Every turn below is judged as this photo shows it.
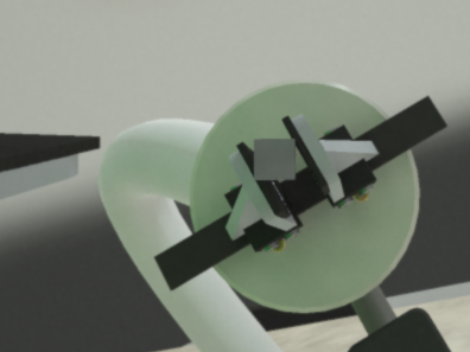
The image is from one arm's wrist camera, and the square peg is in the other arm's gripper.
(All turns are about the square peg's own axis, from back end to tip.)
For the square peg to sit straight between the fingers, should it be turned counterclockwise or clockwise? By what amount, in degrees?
29° counterclockwise
